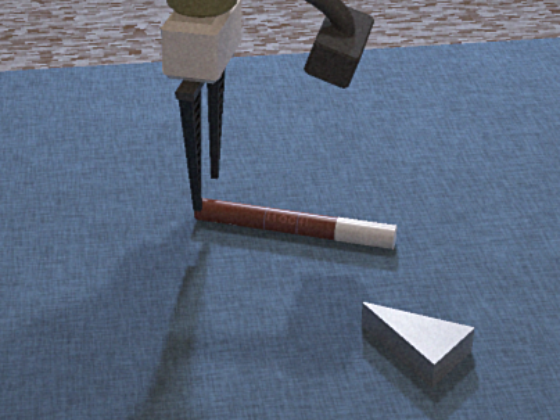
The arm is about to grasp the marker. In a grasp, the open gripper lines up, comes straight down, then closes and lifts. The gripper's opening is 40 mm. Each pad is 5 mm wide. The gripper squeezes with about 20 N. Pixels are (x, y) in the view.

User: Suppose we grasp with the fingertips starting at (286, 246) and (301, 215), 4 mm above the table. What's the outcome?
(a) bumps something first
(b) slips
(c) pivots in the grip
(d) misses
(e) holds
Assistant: e
